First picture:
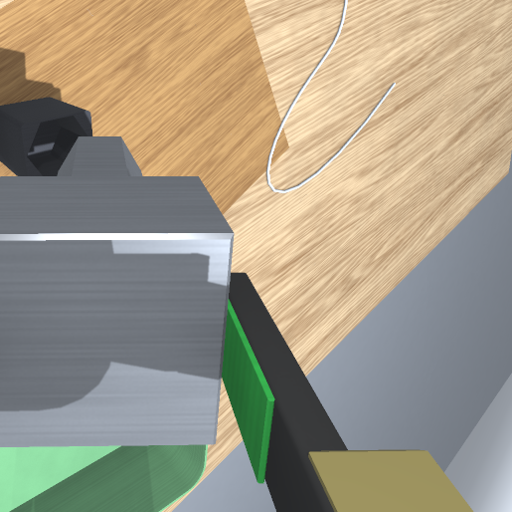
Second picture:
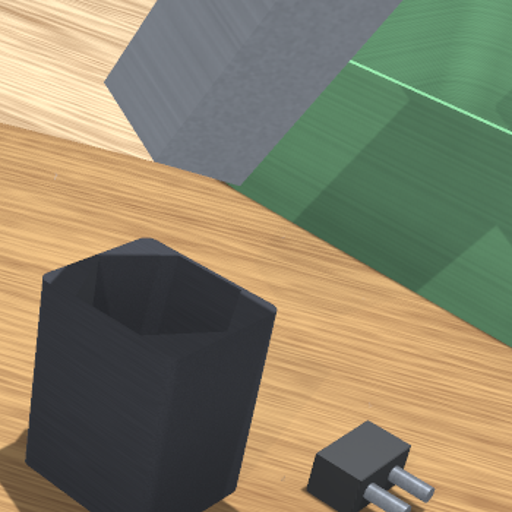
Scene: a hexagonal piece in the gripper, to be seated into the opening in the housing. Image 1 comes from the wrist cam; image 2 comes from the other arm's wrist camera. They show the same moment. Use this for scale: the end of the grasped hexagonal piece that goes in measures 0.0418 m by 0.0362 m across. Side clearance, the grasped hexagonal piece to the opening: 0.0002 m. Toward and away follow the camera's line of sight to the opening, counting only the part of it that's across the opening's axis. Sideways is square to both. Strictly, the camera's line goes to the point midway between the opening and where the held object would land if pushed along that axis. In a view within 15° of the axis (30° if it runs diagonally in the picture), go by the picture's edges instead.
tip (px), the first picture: (99, 171)
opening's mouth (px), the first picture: (60, 148)
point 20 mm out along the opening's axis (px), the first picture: (75, 157)
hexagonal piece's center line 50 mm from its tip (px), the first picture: (99, 215)
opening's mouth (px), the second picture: (160, 292)
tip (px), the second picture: (189, 109)
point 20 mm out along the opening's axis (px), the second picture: (172, 218)
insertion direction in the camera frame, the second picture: [-0.14, 0.82, 0.56]
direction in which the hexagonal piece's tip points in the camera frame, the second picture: [-0.47, 0.46, 0.76]
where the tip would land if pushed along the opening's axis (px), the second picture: (160, 292)
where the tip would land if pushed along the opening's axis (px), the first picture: (60, 148)
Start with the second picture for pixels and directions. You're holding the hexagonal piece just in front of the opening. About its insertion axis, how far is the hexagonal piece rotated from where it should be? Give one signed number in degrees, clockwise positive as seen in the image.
+5°
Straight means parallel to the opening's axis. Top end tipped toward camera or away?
toward
